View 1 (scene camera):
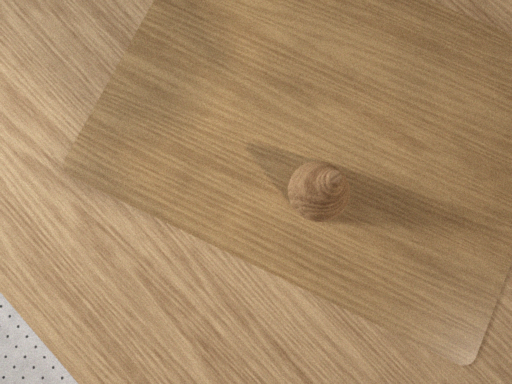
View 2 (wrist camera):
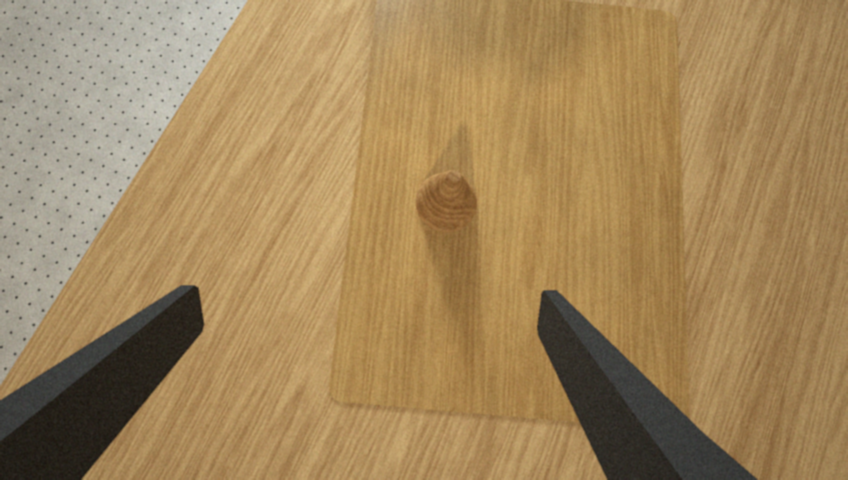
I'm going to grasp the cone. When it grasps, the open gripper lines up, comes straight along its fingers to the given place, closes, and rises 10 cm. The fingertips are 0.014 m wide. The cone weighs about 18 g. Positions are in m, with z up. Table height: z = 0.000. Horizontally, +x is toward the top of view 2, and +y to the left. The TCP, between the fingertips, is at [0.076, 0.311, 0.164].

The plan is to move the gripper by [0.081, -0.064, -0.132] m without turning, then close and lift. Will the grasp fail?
No.
